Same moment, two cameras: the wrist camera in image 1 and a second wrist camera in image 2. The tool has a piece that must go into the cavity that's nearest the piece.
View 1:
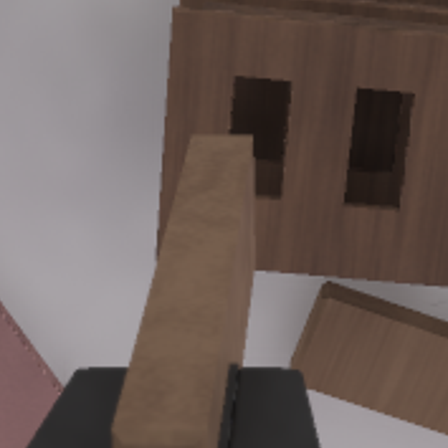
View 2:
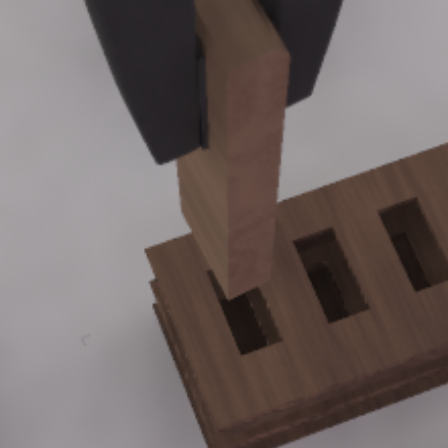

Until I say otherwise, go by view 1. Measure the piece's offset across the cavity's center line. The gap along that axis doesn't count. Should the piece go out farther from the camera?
Yes
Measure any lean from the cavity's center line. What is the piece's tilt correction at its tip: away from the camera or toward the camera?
The tip needs 2° away from the camera.
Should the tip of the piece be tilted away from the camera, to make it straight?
Yes
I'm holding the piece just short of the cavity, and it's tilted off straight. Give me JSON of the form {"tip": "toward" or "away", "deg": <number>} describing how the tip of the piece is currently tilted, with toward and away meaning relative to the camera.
{"tip": "toward", "deg": 2}
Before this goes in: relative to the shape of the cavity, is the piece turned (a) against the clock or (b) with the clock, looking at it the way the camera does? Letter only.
a
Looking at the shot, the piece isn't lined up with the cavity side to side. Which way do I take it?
Right
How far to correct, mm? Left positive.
-3.4 mm
